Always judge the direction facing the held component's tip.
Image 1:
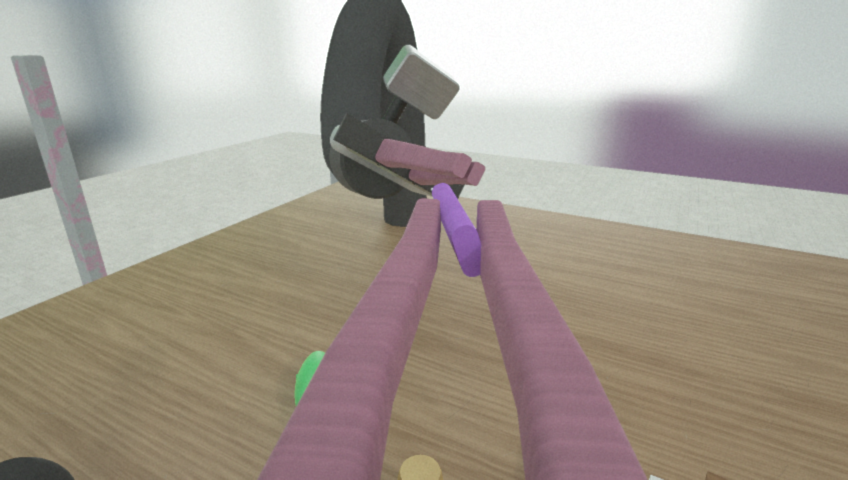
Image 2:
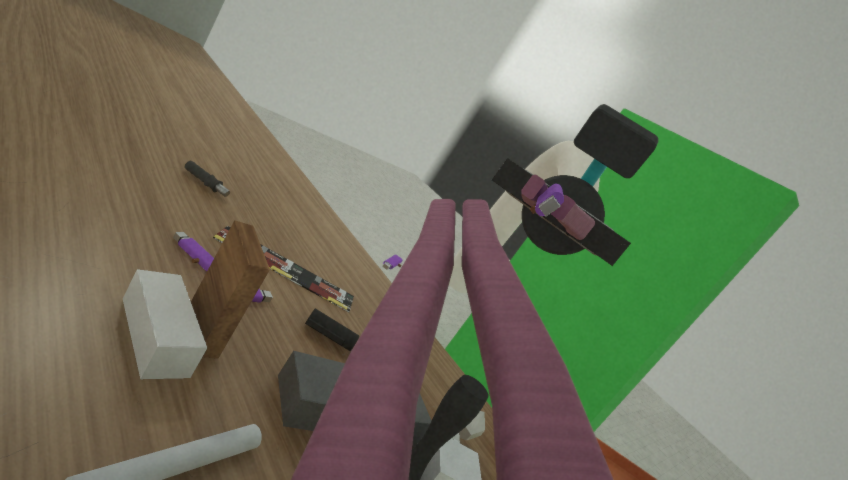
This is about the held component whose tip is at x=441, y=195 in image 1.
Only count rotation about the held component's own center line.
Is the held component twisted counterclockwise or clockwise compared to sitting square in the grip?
Clockwise
